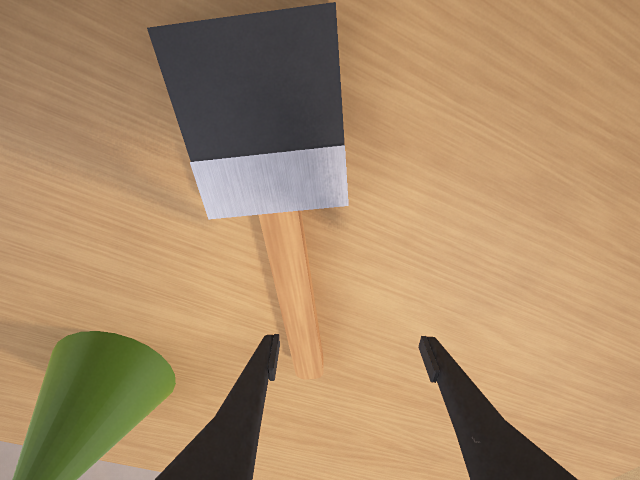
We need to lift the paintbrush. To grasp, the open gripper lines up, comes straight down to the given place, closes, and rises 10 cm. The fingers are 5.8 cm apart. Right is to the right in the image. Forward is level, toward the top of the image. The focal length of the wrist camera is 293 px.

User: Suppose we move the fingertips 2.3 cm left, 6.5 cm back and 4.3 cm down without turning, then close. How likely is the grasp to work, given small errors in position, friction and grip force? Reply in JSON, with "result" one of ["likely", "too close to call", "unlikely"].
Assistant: {"result": "likely"}

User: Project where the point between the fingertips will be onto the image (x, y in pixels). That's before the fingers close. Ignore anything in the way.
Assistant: (304, 357)

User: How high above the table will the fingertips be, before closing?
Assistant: 0.5 cm

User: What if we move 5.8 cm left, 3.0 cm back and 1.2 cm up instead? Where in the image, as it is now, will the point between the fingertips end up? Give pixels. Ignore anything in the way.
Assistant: (214, 409)

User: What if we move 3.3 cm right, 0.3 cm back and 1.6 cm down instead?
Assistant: (417, 316)
